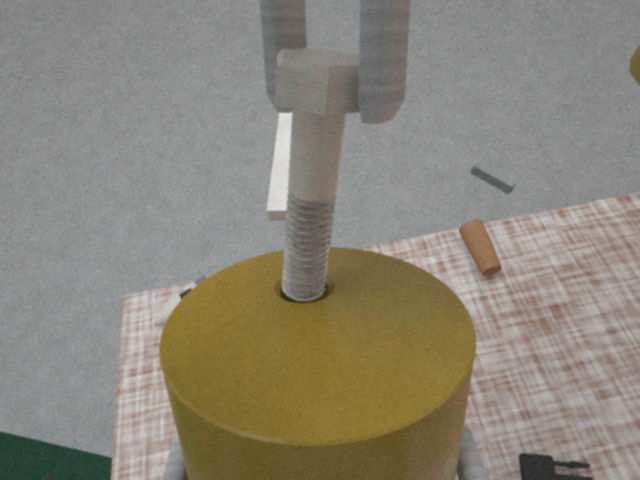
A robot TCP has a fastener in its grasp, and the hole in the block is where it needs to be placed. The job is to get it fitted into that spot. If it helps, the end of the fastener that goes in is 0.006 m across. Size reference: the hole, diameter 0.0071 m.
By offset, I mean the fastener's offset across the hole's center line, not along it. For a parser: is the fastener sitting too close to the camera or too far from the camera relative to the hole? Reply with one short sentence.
It is too close to the camera.

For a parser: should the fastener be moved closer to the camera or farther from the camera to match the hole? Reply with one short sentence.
It should be moved farther from the camera.

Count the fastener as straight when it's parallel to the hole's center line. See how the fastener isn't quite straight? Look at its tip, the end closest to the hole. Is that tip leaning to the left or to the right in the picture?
Left

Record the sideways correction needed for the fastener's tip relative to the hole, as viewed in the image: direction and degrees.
Right, 6°

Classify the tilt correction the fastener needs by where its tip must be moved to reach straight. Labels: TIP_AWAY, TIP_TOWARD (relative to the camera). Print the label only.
TIP_TOWARD

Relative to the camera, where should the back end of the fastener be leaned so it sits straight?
Away from the camera

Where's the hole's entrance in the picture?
[304, 286]

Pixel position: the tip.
[303, 288]

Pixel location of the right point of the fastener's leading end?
[324, 288]

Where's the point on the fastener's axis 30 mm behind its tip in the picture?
[324, 56]

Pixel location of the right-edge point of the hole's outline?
[329, 284]

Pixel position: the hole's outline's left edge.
[279, 287]

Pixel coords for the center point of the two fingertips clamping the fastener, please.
[331, 115]

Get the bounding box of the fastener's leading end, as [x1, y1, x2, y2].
[282, 275, 324, 302]

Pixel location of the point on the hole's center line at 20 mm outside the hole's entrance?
[297, 145]

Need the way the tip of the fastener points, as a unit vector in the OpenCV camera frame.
[-0.09, 0.84, 0.54]

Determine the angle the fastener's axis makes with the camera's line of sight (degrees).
51°

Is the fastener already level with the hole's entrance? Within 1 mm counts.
Yes

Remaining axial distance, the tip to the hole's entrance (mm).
1 mm

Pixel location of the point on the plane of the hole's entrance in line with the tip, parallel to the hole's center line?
[303, 292]
